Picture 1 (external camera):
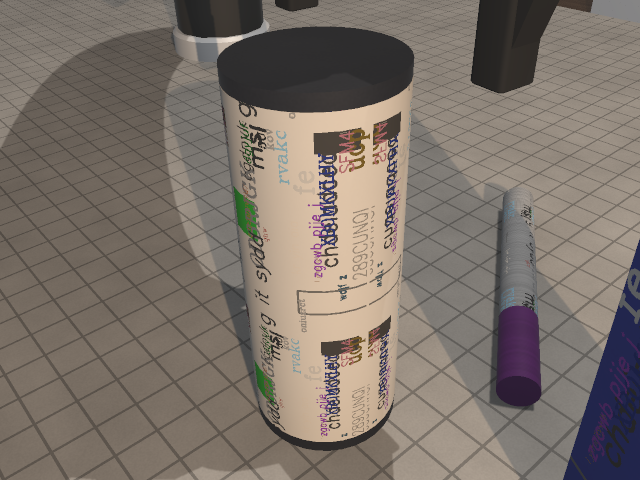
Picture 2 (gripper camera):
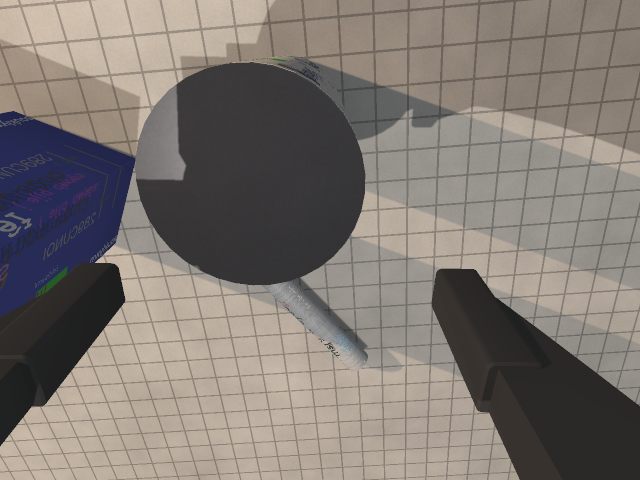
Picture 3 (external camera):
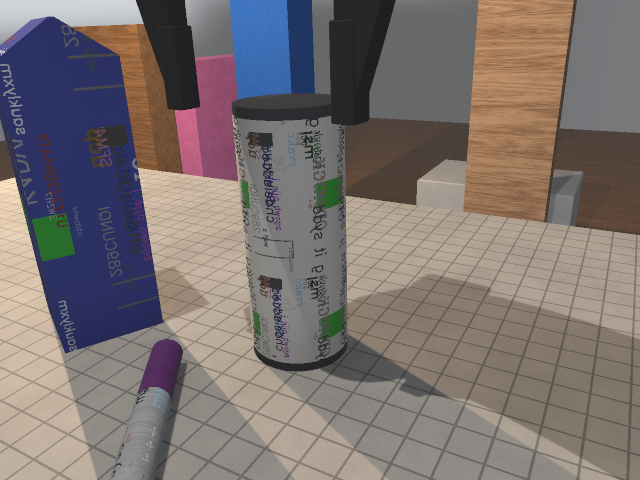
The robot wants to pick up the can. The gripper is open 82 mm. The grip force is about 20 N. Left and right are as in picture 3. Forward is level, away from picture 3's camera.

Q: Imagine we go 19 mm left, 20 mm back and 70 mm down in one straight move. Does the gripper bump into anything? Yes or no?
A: No
